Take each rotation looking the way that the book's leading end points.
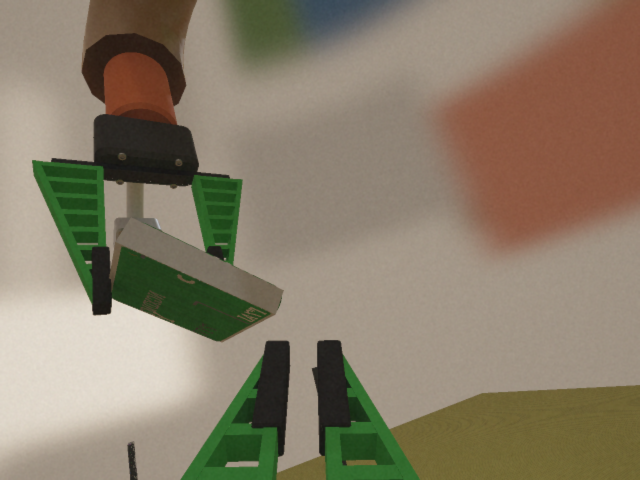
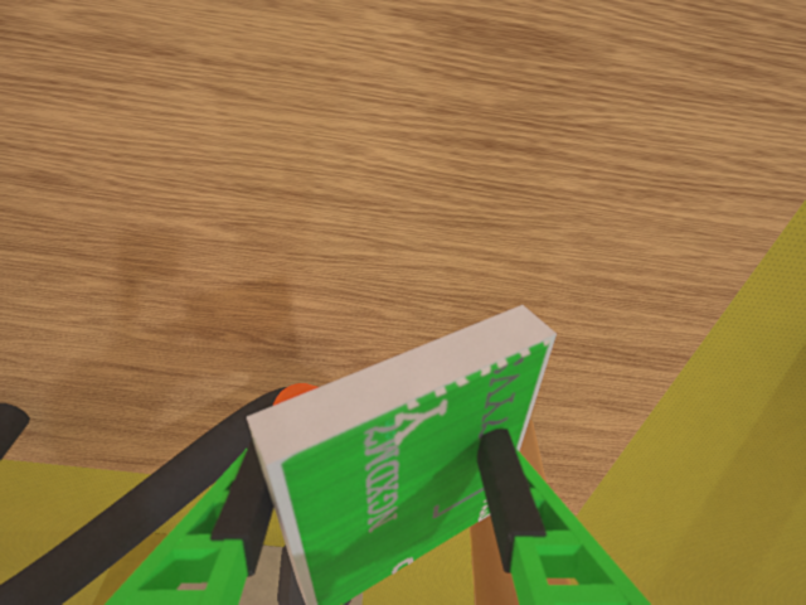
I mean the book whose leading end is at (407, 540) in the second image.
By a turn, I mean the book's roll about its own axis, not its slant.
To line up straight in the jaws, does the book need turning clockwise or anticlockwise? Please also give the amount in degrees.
clockwise, 29°
